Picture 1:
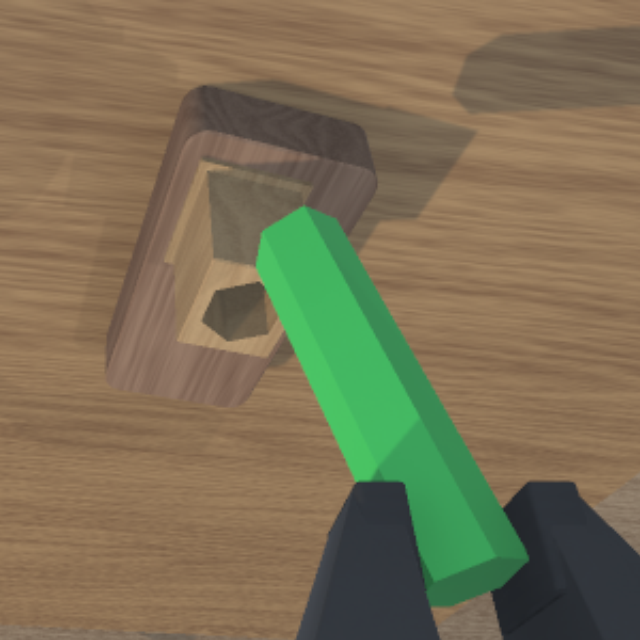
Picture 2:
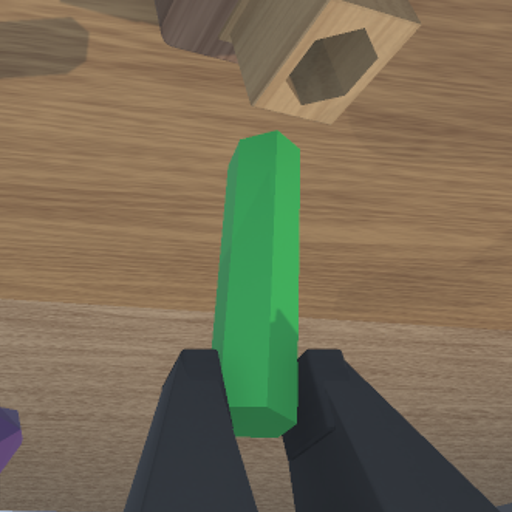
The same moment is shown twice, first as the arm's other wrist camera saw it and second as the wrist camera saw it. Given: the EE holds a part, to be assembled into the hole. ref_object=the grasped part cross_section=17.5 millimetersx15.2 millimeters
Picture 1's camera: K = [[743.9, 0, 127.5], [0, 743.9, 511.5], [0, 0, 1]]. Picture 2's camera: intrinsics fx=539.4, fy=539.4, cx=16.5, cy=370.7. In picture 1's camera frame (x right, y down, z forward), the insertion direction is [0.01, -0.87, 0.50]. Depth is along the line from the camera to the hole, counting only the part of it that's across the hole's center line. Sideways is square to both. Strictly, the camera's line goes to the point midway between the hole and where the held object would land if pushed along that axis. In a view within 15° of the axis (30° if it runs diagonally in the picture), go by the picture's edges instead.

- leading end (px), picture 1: (295, 243)

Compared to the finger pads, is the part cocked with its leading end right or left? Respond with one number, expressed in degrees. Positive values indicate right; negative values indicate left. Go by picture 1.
-13

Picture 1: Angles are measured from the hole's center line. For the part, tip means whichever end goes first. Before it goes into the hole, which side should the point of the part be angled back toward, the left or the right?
It should be angled back toward the right.
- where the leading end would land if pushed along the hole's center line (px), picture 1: (293, 231)
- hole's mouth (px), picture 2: (330, 69)
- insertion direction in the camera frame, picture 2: [-0.01, -0.90, 0.44]

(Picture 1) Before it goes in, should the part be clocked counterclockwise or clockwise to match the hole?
clockwise
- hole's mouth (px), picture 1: (242, 313)
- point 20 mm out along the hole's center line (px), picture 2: (355, 130)
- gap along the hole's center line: 3.4 mm
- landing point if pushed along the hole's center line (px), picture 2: (260, 148)
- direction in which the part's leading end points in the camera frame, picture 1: [-0.23, -0.84, 0.49]
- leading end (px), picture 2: (263, 157)

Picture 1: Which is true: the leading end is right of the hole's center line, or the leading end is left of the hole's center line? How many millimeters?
right, 12.5 mm

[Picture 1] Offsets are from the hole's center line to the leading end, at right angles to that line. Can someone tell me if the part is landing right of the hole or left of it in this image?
It's landing right of it.

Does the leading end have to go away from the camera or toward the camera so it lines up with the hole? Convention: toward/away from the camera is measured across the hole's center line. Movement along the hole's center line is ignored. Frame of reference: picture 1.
away

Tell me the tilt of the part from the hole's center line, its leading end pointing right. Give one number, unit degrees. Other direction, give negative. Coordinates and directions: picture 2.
+11

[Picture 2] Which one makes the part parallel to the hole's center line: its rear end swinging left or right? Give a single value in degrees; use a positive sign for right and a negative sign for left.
+11

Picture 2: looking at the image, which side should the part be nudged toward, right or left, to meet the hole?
right

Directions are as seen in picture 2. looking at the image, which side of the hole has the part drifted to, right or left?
left
